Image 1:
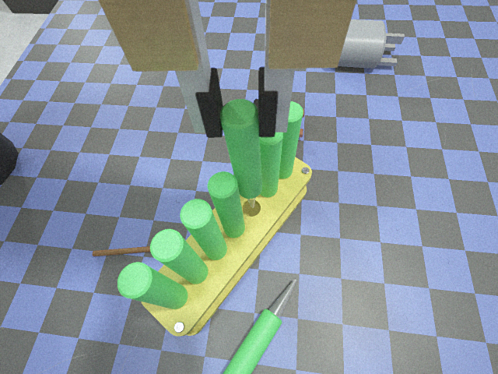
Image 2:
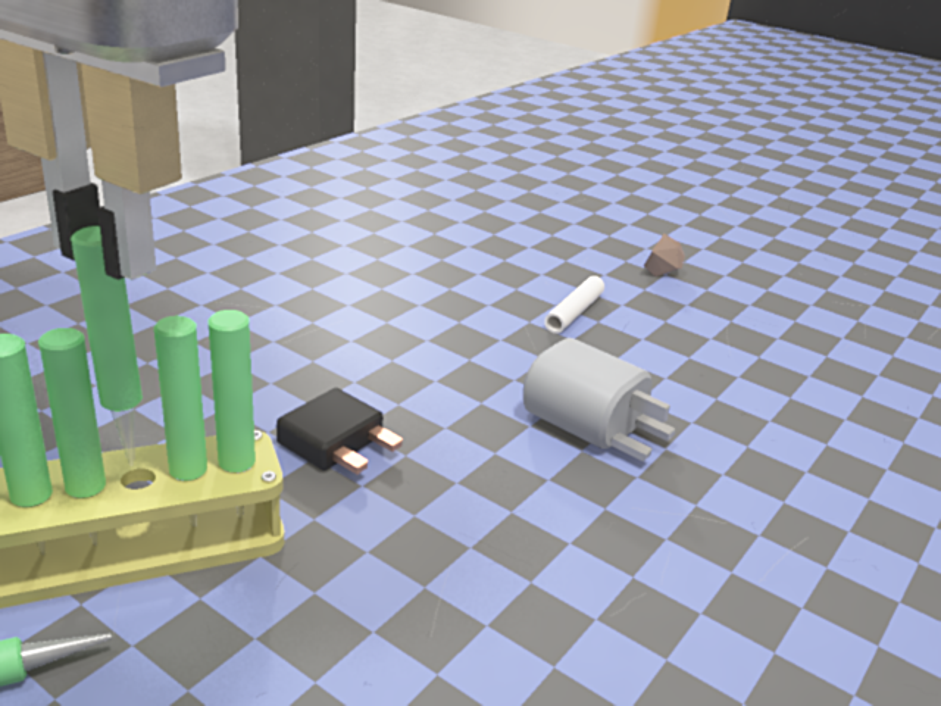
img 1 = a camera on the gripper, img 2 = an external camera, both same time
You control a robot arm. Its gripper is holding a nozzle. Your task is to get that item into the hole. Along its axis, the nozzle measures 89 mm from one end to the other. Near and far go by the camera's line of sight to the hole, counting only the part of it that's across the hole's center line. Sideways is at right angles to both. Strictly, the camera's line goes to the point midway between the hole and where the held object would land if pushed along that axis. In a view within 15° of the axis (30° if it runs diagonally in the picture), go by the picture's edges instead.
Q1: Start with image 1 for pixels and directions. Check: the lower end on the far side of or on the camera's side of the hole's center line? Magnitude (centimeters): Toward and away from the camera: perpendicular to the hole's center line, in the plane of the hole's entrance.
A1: camera's side, 0.30 cm
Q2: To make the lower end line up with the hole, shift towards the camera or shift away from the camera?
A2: away
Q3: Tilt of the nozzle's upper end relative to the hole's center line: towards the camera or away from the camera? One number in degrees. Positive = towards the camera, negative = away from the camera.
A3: 0
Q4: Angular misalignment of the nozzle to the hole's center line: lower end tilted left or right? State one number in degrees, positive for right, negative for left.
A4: 1
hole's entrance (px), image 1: (251, 207)
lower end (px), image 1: (252, 206)
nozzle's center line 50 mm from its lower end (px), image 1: (246, 167)
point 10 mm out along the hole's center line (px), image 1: (250, 201)
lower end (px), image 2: (131, 464)
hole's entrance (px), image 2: (138, 478)
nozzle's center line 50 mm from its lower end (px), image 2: (112, 343)
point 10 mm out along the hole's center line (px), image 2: (135, 456)
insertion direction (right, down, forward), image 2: [-0.08, 0.86, 0.51]
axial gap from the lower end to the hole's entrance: 0.88 cm
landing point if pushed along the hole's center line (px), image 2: (134, 484)
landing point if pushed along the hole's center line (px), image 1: (253, 211)
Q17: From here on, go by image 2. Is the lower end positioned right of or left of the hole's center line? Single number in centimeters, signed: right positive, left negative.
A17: -0.16
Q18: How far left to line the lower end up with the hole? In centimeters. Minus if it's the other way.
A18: -0.16
